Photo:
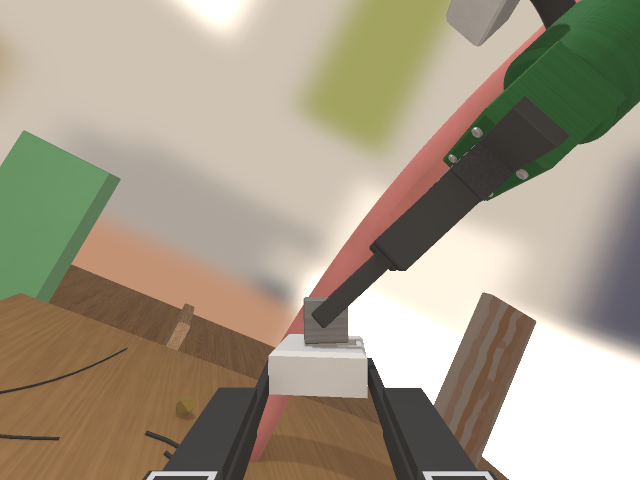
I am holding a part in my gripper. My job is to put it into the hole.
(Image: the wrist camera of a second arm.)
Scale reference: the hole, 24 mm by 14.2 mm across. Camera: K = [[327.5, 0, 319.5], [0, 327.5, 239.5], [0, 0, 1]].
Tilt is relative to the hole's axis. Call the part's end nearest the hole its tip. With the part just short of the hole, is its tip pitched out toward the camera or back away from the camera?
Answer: Back away from the camera
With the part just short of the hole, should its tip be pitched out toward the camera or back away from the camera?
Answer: Out toward the camera
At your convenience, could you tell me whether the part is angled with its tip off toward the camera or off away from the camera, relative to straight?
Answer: Away
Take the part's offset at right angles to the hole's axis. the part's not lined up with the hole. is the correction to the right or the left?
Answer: to the right
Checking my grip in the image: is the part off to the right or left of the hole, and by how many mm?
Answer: Left, 3.0 mm
